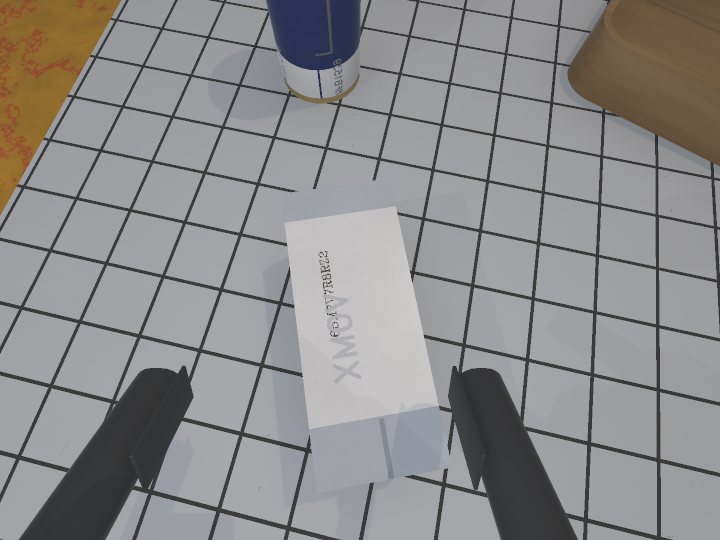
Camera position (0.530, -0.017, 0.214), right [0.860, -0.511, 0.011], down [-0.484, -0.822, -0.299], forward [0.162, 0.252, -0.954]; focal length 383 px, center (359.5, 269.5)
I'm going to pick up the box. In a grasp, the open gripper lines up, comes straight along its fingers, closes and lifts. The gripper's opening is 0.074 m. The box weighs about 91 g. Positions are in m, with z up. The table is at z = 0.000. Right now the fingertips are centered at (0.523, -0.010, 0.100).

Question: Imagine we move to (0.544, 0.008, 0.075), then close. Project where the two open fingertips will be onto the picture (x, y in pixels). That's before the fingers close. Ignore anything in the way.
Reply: (250, 307) and (452, 307)

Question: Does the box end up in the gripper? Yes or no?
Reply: No

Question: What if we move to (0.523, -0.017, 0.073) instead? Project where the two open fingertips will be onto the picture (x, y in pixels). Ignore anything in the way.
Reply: (230, 400) and (442, 400)

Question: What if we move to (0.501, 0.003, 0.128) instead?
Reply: (13, 378) and (360, 378)

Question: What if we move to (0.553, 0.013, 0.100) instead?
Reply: (249, 262) and (486, 262)

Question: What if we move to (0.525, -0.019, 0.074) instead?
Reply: (236, 402) and (450, 402)

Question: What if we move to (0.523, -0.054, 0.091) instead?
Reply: (266, 522) and (531, 521)

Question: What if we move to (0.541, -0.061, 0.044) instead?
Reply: (340, 474) and (525, 474)

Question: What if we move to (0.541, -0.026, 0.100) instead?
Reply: (272, 397) and (534, 397)
